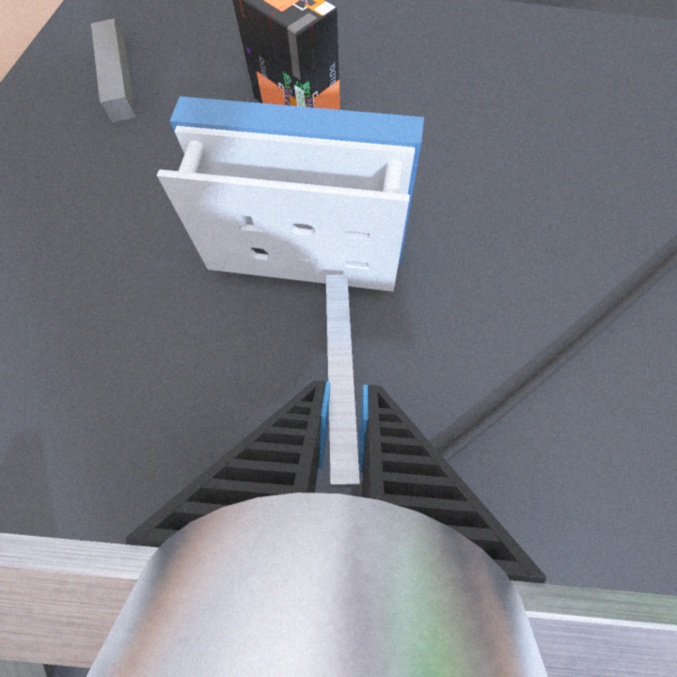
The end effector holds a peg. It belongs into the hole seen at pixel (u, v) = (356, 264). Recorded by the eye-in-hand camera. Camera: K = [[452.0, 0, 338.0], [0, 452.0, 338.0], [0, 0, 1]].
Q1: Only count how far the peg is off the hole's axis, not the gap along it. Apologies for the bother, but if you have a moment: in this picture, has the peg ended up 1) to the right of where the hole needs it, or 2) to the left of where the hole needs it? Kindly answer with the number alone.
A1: 2

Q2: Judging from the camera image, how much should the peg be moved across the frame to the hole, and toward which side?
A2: 6.6 mm toward the right

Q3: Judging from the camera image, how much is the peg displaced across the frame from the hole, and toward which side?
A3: 6.6 mm toward the left

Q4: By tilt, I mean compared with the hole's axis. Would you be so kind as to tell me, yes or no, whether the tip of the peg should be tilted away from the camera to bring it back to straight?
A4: No

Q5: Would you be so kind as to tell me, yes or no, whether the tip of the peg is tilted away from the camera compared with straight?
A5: Yes

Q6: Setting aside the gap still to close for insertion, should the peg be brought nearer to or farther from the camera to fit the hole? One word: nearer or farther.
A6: nearer

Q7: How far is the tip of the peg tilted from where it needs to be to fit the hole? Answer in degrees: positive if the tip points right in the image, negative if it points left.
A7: -9°
